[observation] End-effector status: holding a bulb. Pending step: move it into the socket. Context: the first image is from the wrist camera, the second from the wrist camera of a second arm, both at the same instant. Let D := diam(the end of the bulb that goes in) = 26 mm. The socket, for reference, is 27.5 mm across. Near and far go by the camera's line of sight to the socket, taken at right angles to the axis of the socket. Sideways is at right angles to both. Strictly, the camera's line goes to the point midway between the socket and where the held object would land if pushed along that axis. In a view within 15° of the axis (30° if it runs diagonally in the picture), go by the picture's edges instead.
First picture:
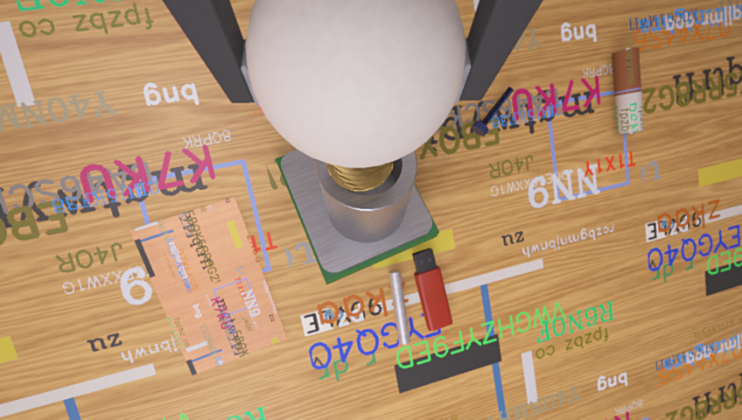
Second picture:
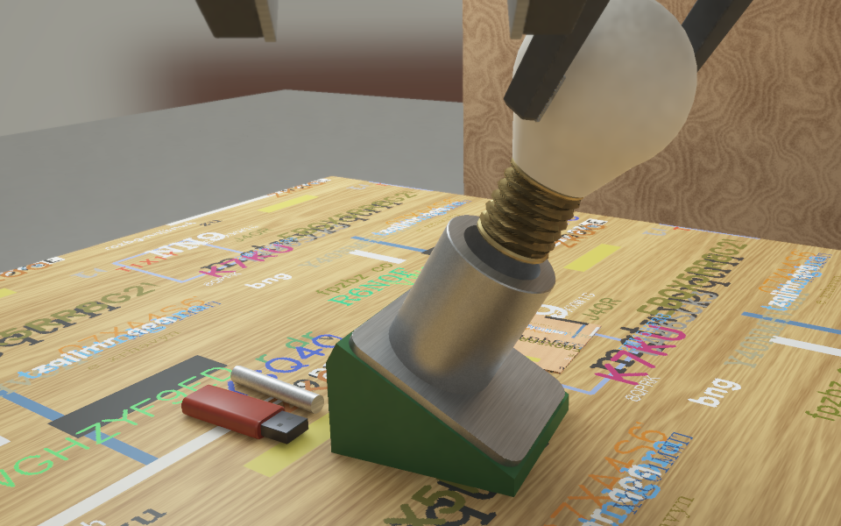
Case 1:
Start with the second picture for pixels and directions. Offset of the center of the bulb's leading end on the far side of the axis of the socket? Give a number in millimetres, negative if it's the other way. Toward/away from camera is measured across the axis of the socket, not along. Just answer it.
+3

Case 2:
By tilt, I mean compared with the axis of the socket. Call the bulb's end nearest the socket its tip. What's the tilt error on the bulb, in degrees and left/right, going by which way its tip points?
2° right

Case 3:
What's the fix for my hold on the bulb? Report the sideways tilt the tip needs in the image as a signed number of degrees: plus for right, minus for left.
-2°

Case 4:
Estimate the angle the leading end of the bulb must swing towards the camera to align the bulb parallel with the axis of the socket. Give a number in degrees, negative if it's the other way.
-1
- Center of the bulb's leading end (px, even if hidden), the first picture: [360, 161]
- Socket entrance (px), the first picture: [367, 163]
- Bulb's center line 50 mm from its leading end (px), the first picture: [357, 79]
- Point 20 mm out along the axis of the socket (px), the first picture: [367, 136]
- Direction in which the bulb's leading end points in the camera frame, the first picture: [-0.01, 0.32, 0.95]
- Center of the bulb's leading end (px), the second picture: [511, 241]
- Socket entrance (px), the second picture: [502, 251]
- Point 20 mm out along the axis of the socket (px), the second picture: [533, 201]
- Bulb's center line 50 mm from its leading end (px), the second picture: [590, 104]
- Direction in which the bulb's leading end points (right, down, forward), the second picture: [-0.41, 0.79, 0.46]
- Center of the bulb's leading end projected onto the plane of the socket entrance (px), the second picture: [506, 249]
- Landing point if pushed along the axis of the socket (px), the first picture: [360, 165]
